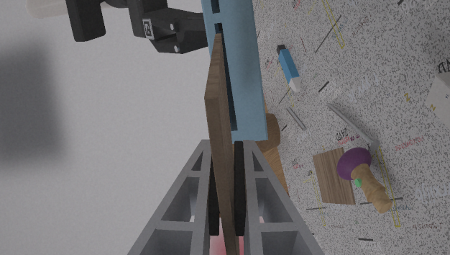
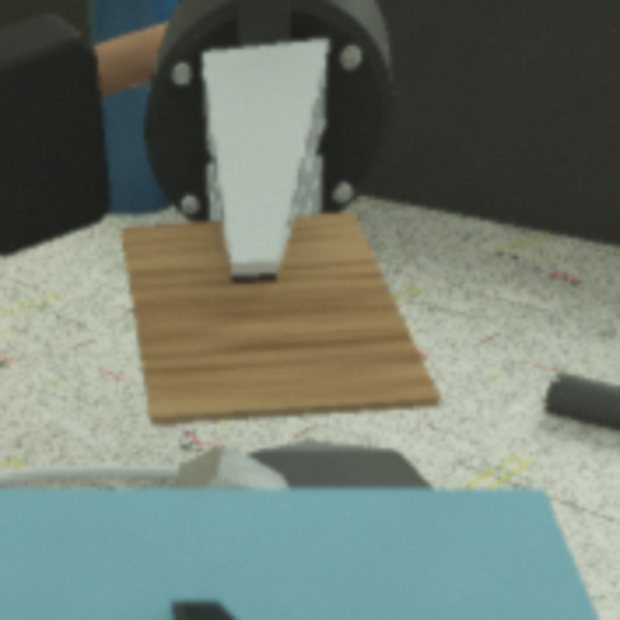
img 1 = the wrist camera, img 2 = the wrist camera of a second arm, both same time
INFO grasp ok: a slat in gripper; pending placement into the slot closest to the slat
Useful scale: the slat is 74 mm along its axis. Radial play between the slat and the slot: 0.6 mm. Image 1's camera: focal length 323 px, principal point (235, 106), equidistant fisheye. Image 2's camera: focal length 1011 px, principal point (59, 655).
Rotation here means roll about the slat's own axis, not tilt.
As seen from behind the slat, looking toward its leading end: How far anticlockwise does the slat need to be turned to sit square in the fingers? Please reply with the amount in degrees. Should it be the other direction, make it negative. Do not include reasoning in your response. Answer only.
-6.2
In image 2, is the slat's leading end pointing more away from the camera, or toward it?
Toward
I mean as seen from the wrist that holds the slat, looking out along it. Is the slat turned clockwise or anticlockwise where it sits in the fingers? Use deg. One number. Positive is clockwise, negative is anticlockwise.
-6.2
